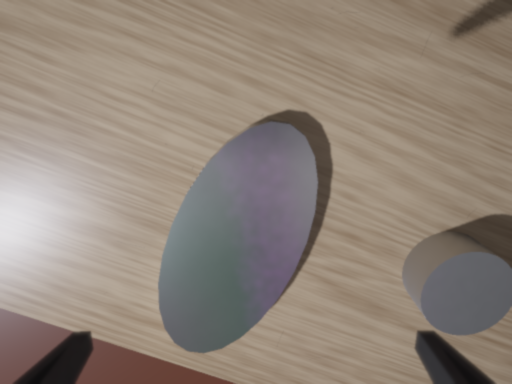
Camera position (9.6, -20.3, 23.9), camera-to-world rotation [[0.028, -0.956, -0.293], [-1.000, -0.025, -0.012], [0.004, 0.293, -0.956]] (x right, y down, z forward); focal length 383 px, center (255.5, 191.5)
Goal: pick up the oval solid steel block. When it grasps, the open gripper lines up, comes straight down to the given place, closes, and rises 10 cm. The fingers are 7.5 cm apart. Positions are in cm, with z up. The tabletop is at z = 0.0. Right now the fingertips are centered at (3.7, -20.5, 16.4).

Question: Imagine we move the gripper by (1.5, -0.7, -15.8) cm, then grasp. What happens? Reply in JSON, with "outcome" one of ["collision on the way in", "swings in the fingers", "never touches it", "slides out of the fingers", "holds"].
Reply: {"outcome": "slides out of the fingers"}

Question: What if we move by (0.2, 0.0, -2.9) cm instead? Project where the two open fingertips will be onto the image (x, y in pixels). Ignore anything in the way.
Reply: (130, 272) and (378, 271)

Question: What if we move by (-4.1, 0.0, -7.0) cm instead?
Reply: (165, 314) and (337, 313)

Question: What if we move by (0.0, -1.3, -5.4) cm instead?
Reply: (186, 243) and (390, 242)

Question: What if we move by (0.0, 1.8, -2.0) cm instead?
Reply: (54, 292) and (322, 292)

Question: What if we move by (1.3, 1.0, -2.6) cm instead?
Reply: (88, 241) and (351, 241)
